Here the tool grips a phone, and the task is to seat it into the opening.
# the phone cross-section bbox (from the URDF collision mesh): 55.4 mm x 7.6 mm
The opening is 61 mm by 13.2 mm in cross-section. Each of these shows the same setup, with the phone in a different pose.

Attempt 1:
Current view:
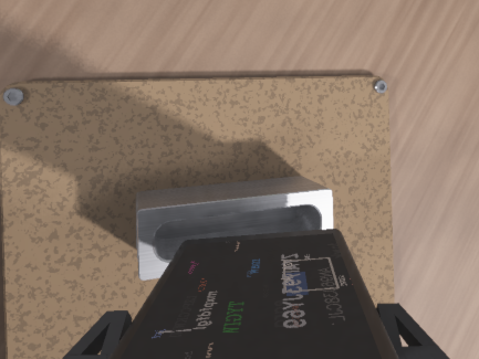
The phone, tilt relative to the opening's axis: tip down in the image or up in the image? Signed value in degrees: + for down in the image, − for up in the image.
-0.6
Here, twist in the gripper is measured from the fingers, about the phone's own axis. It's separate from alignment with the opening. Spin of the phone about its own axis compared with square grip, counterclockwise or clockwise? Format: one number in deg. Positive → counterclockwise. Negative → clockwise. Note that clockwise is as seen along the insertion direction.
2.8
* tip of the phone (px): (261,245)
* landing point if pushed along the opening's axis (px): (254,236)

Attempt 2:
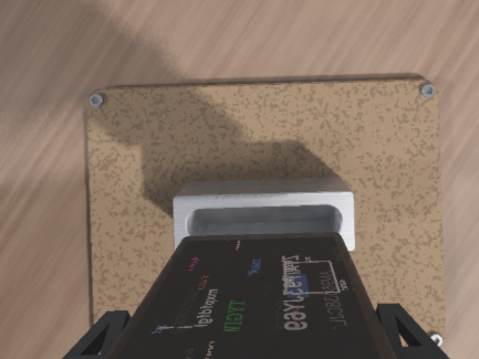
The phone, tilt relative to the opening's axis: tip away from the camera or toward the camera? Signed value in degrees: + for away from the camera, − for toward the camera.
0.0
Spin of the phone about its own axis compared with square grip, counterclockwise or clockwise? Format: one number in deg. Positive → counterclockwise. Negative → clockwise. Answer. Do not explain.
0.0
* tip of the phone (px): (261,245)
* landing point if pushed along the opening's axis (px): (263,223)

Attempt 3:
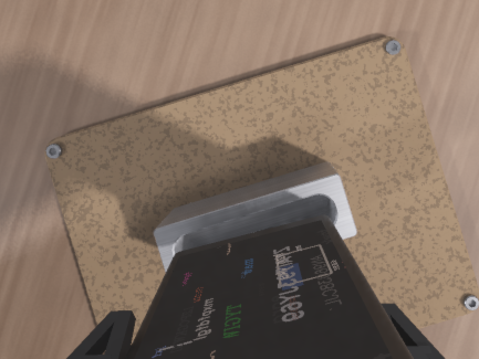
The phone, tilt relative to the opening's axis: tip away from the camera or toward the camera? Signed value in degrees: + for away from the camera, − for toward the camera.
0.0
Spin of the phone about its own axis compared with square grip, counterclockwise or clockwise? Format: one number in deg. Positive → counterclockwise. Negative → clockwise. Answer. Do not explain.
11.8
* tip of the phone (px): (253,243)
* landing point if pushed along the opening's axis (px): (255,233)

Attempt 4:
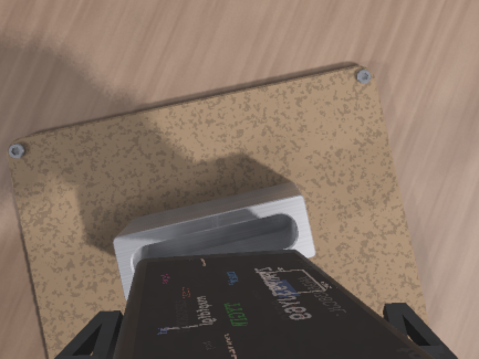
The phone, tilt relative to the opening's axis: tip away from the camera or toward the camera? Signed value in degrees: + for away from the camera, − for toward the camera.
7.0
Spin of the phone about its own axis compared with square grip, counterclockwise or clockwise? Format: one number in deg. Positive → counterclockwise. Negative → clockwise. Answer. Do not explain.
-1.5
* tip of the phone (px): (222,265)
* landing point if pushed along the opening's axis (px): (224,250)

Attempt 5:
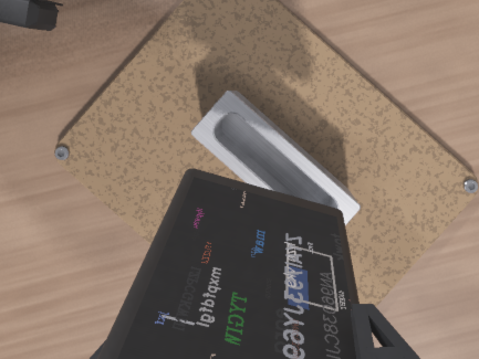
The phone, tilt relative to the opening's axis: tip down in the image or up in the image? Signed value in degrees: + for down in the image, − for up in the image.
-19.2
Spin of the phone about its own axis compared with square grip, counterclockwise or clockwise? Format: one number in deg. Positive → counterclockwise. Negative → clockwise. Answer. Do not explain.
-18.4
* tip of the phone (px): (263,198)
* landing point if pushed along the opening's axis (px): (266,180)

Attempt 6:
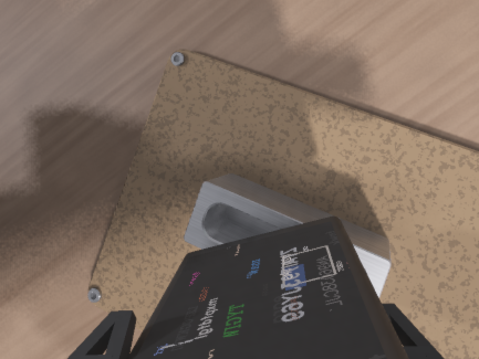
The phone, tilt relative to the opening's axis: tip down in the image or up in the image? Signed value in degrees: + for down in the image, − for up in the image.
-4.3
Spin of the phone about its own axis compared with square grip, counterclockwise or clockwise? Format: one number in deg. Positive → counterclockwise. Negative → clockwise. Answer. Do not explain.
12.7
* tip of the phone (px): (263,245)
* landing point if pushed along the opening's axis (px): (267,240)

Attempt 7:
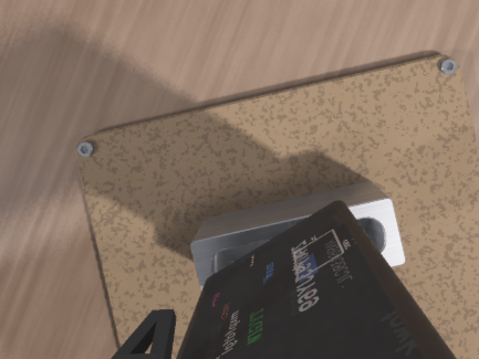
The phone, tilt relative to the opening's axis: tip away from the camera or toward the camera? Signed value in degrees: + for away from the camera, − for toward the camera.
1.5
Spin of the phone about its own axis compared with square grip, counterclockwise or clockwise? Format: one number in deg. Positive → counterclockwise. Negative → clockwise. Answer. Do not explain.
29.3
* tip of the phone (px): (277,248)
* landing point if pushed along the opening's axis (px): (277,245)

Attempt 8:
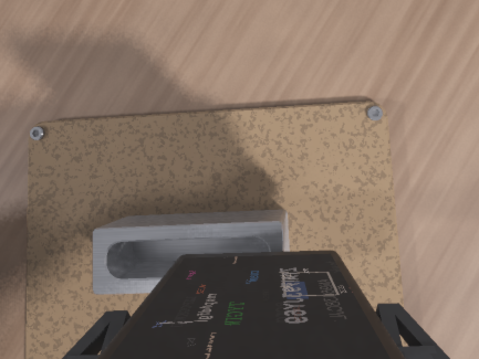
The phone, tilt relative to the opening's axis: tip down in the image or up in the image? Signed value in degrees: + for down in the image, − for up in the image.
0.2
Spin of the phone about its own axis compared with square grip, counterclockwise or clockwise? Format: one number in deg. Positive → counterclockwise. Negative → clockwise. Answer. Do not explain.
-0.3
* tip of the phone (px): (258,263)
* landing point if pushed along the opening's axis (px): (261,256)
